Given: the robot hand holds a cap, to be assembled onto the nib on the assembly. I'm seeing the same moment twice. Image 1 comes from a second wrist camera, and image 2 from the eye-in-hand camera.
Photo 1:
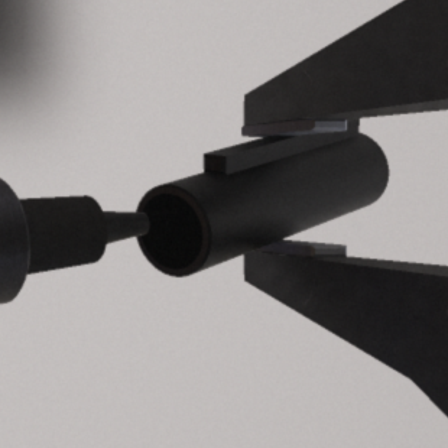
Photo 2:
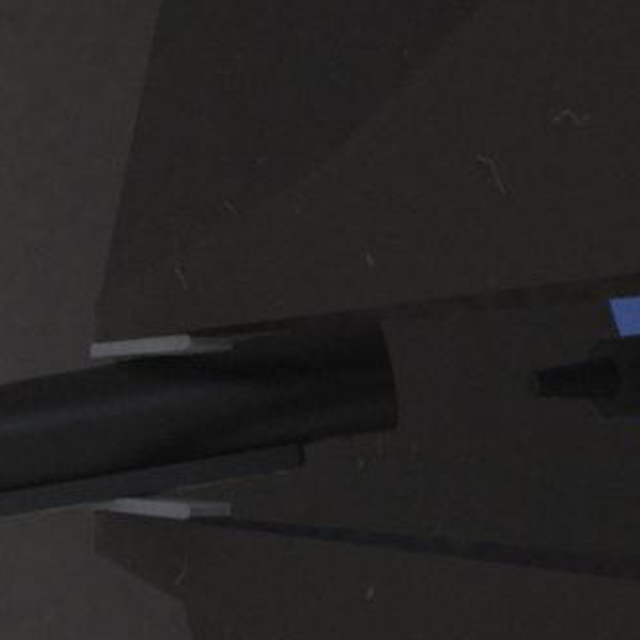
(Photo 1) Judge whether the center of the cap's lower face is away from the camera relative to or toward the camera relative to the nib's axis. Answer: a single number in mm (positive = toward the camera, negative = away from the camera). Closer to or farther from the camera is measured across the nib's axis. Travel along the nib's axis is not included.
-9.4
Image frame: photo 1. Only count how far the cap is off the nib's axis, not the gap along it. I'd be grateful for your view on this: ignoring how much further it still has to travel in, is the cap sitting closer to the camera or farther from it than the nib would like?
farther
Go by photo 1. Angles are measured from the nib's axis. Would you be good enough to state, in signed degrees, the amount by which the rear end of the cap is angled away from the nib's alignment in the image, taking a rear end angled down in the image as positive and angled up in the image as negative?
-7°
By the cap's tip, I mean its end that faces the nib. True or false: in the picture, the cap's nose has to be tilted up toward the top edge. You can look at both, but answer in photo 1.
True
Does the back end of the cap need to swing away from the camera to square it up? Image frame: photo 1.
No
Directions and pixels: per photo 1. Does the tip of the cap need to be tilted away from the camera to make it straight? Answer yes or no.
yes
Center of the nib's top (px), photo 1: (143, 223)
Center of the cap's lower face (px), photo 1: (170, 231)
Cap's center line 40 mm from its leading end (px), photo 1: (328, 177)
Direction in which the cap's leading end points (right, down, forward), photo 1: [-0.69, 0.18, -0.70]
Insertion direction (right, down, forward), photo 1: [-0.88, 0.08, -0.47]
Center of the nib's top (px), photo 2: (532, 383)
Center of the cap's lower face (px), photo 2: (386, 372)
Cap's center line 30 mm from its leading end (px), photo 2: (92, 424)
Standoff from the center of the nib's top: 10.3 mm
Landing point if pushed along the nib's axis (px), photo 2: (484, 364)
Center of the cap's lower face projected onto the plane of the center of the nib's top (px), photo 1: (102, 239)
